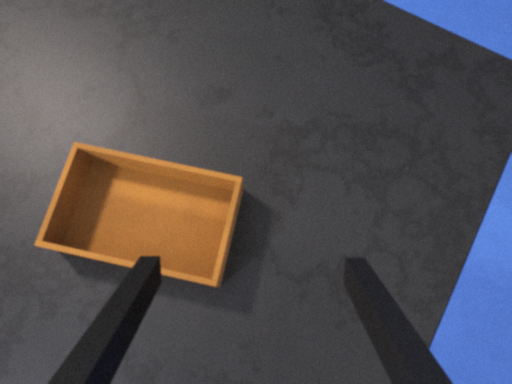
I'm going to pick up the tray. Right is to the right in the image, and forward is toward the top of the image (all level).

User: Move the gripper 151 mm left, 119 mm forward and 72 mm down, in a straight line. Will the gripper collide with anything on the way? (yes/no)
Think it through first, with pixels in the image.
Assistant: Path of the gripper's tip: (252, 269) to (48, 109)
Height above the table: 115 mm to 43 mm
Nothing is in the way.
Answer: no

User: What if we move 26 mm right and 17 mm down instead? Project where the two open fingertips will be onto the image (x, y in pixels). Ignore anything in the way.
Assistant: (221, 270) and (386, 271)

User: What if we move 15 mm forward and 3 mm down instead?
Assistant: (165, 236) and (339, 237)

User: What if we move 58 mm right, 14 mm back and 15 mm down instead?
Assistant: (286, 299) and (456, 300)

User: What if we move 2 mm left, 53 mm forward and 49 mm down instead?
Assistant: (183, 186) and (316, 188)

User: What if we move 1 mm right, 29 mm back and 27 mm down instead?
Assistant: (172, 330) and (336, 331)

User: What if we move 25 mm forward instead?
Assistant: (165, 215) and (340, 216)

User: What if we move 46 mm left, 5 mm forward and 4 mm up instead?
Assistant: (57, 255) and (243, 257)

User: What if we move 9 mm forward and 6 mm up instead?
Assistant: (159, 246) and (345, 247)
